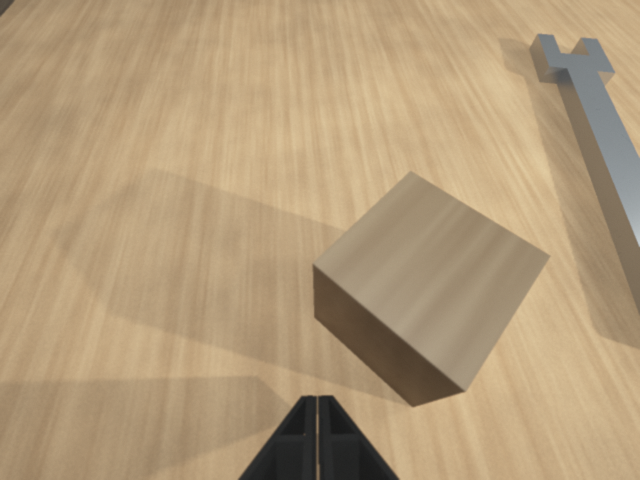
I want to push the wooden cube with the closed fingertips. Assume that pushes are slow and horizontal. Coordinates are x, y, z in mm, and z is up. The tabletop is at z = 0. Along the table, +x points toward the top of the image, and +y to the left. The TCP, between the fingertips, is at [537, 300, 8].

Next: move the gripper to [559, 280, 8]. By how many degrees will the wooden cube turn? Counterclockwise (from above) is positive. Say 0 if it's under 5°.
0

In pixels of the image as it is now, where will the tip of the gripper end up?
[376, 337]
